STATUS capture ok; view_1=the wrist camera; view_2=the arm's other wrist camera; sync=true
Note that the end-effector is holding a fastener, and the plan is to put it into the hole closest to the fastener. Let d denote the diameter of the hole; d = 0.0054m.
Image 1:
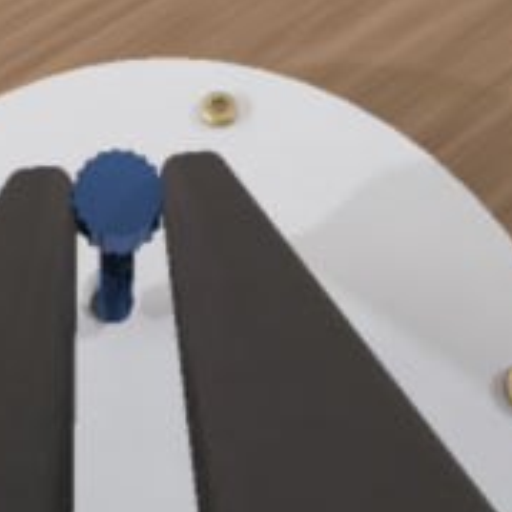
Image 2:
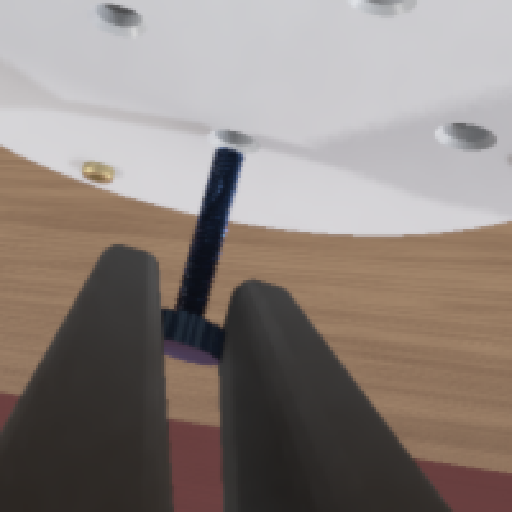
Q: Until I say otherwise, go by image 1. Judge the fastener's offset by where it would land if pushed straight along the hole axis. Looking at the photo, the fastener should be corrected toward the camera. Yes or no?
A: No
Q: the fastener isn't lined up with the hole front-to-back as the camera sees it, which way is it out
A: forward, toward the camera
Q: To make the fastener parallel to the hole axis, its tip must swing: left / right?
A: Right
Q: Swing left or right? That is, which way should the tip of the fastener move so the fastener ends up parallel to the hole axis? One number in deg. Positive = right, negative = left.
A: 4
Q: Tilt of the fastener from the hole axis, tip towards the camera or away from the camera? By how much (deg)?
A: Towards, 2°
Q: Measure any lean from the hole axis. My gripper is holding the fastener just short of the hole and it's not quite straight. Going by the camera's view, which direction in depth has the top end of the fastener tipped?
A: Away from the camera
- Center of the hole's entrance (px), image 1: (110, 296)
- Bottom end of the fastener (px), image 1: (115, 305)
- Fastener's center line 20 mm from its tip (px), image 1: (117, 211)
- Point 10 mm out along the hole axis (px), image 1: (106, 255)
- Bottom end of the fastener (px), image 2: (229, 153)
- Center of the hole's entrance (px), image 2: (233, 142)
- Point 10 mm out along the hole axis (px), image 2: (219, 218)
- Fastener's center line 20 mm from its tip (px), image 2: (188, 317)
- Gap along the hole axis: 2.5 mm
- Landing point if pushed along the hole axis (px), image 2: (233, 134)
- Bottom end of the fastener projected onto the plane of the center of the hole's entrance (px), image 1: (116, 315)
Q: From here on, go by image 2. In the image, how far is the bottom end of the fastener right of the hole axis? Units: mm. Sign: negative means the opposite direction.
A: -0.2
